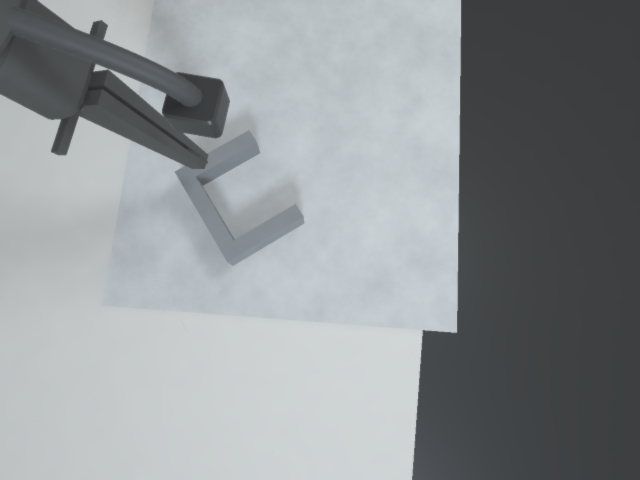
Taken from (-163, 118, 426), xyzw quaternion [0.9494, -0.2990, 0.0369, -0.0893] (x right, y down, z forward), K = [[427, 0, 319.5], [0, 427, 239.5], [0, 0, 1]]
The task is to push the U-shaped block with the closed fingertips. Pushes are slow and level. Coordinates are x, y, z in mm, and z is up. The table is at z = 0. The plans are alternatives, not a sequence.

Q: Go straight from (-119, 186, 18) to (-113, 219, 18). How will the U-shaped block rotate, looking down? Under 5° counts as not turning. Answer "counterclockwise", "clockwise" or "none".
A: counterclockwise

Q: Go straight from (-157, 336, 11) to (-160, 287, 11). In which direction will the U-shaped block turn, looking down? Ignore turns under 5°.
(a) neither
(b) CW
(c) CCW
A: a
